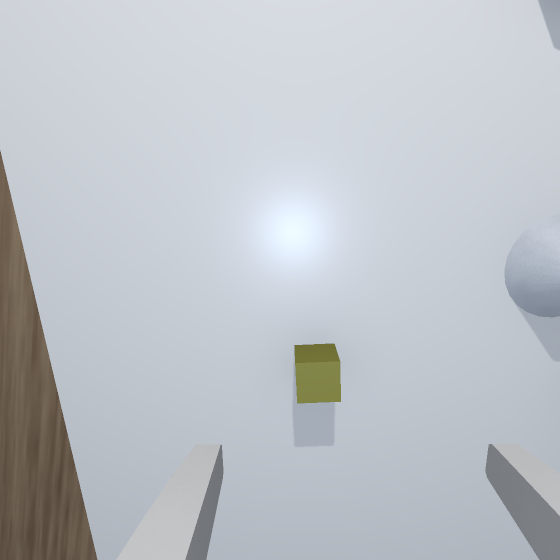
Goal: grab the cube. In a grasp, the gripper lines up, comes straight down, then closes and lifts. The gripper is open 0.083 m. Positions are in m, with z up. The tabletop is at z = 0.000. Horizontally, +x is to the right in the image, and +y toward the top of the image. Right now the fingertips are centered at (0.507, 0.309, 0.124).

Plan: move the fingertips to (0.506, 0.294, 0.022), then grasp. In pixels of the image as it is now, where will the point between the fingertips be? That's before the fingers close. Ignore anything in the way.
(321, 359)

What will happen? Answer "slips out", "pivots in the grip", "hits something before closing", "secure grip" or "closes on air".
secure grip

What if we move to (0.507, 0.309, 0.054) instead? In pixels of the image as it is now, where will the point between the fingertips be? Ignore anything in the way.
(328, 359)

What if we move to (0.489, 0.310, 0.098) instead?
(295, 407)

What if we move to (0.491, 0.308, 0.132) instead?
(303, 476)

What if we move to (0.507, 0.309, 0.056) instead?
(329, 361)

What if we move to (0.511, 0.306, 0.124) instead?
(365, 464)

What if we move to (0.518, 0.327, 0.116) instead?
(386, 391)

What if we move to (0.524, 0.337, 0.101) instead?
(393, 343)
